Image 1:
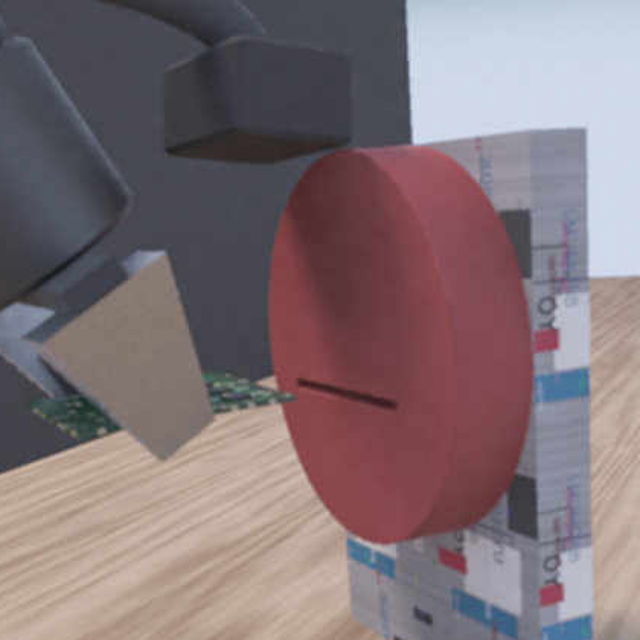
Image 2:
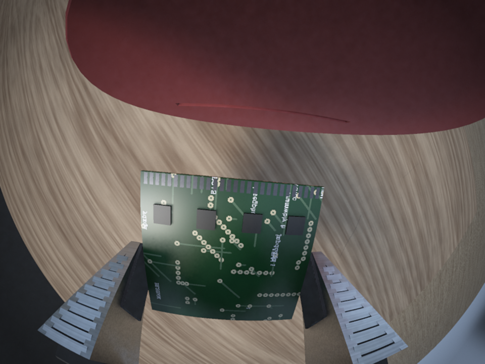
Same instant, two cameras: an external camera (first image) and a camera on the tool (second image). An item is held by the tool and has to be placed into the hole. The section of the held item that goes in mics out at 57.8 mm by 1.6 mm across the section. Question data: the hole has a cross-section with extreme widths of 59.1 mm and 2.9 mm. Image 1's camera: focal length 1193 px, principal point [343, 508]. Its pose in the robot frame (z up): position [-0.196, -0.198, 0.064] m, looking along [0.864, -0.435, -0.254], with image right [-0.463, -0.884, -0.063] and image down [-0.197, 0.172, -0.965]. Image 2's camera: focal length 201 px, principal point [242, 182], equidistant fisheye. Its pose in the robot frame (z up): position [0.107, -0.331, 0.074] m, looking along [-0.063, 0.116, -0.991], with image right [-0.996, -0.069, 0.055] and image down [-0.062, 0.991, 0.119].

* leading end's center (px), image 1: [253, 385]
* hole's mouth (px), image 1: [343, 393]
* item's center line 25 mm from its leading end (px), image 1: [167, 399]
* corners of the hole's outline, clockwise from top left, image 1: [297, 377], [396, 401], [396, 412], [297, 387]
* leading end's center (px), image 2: [233, 178]
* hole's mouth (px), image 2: [268, 109]
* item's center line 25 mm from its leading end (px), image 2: [226, 253]
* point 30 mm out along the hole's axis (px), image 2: [261, 201]
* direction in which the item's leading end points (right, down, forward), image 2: [0.10, -0.98, -0.14]
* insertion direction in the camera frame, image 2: [0.07, -0.99, -0.12]
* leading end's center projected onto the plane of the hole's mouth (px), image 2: [238, 103]
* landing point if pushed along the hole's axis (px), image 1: [326, 375]
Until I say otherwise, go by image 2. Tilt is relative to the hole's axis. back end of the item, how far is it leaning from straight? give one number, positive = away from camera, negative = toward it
+2°
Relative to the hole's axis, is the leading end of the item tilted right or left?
right
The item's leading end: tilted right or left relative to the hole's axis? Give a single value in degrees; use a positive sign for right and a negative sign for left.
2
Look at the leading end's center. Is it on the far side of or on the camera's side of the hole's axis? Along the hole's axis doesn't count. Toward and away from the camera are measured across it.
camera's side
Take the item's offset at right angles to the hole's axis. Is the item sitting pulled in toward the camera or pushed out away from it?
Pulled in toward the camera, 5.1 mm.
